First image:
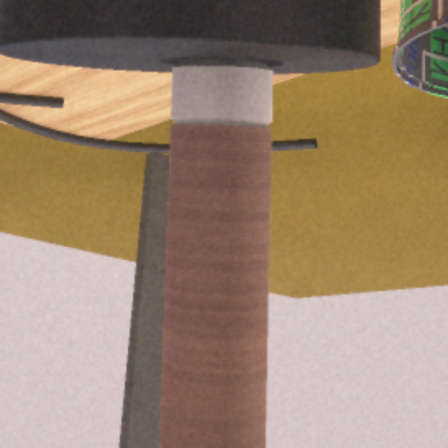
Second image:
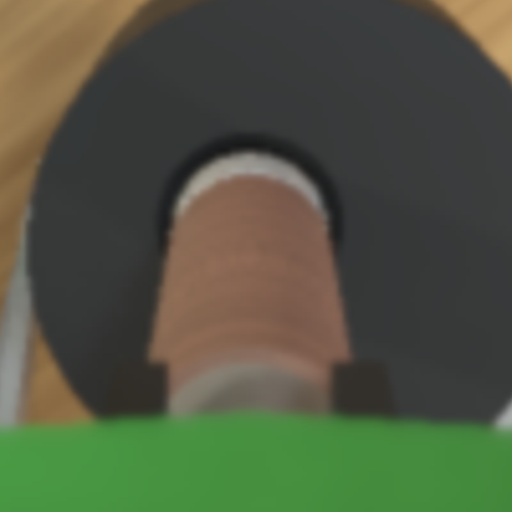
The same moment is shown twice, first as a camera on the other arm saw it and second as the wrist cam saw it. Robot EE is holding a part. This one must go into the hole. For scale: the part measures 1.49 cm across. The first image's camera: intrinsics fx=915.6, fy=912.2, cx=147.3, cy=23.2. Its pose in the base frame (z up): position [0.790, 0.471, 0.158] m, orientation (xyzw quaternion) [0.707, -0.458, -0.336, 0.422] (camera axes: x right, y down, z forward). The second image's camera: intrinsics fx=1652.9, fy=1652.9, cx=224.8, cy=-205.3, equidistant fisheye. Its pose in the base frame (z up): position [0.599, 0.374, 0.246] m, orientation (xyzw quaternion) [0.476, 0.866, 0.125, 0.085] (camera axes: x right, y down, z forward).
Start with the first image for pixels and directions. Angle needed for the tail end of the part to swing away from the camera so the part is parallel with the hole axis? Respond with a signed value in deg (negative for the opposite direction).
0
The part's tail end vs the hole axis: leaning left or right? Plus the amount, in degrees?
0 degrees
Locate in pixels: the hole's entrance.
[222, 62]
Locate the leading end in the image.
[222, 63]
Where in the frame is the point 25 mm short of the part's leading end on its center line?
[218, 235]
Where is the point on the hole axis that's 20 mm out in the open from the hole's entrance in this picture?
[219, 199]
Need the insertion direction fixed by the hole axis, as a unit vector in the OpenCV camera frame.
[0.03, -0.99, 0.12]
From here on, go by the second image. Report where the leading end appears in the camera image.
[250, 224]
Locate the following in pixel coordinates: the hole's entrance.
[250, 223]
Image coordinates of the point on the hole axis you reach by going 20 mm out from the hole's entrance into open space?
[249, 279]
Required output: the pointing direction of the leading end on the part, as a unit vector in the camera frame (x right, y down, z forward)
[0.01, 0.01, 1.00]
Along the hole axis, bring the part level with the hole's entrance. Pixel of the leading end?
[250, 224]
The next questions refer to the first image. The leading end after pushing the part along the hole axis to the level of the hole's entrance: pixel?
[222, 62]
